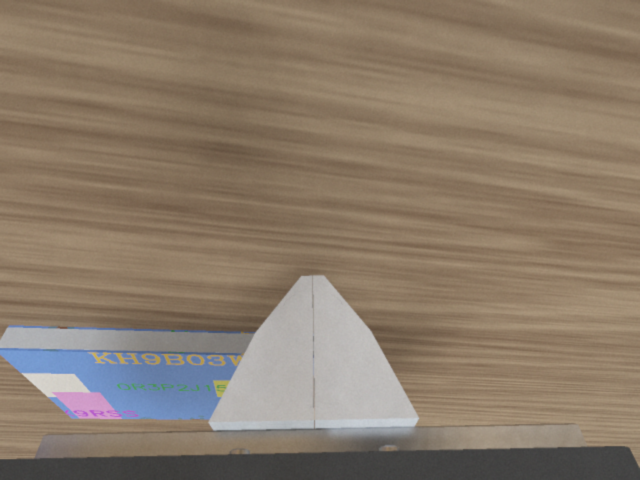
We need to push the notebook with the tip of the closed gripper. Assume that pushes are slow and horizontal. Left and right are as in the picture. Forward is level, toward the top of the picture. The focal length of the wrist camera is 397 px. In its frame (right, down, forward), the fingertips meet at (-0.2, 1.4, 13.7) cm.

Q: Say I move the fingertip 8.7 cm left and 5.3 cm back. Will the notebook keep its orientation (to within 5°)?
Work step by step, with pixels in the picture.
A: The push goes from (312, 279) to (118, 353).
In the picture, it goes mostly left.
The center of mass is at (181, 380).
The push's line passes above the center of mass.
Pushing left, above the center of mass, turns it counterclockwise.
Answer: No.

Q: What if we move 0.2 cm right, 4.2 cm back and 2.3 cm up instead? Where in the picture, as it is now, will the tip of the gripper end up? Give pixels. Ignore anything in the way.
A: (319, 392)

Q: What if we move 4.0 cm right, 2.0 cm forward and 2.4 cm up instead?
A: (463, 306)
